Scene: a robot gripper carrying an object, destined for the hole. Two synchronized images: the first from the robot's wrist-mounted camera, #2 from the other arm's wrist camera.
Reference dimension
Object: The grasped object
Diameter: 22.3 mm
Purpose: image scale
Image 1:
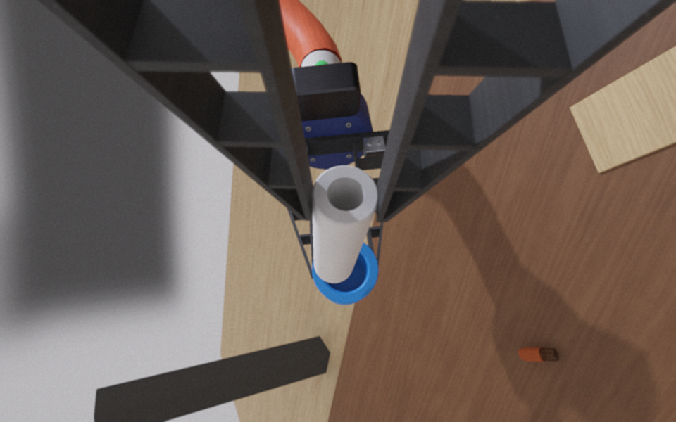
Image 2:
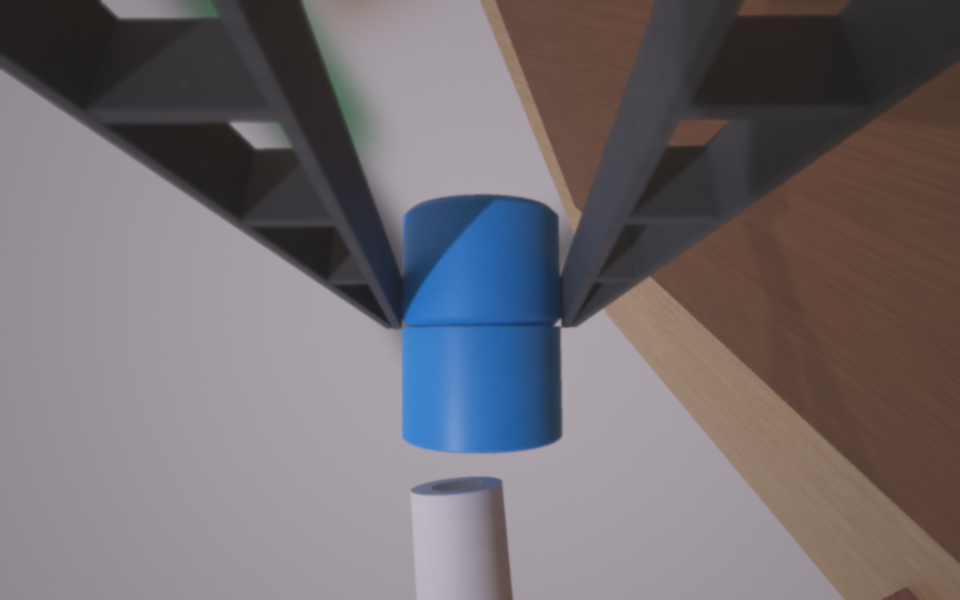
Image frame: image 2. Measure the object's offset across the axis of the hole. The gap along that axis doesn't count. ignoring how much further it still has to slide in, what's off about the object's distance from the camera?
it's too close
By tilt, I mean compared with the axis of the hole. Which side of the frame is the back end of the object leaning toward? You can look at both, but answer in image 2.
Right
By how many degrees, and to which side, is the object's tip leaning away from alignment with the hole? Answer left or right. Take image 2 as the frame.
4 degrees, left
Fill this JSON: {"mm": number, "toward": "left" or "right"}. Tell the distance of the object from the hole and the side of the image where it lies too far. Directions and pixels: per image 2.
{"mm": 6.4, "toward": "left"}
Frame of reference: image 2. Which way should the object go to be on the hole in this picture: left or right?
right
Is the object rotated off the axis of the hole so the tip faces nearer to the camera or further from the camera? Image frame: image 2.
further
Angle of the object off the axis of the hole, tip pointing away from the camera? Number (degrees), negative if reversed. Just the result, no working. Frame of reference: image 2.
7
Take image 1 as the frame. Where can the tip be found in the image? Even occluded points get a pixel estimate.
[333, 263]
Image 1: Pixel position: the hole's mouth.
[345, 269]
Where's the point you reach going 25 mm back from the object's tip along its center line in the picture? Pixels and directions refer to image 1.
[336, 250]
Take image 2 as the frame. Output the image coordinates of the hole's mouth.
[482, 434]
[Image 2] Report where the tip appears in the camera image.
[456, 485]
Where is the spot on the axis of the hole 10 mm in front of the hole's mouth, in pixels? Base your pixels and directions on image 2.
[482, 475]
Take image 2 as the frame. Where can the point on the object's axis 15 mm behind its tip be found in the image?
[461, 551]
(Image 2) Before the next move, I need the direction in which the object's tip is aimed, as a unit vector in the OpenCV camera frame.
[-0.09, -0.98, 0.18]
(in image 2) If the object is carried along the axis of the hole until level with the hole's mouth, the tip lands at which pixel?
[456, 436]
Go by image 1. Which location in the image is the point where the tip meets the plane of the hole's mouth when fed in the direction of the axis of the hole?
[334, 266]
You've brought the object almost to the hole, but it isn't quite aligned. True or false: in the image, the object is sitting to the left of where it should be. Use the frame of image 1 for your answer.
True
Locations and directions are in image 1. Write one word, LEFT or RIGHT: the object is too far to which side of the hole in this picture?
LEFT
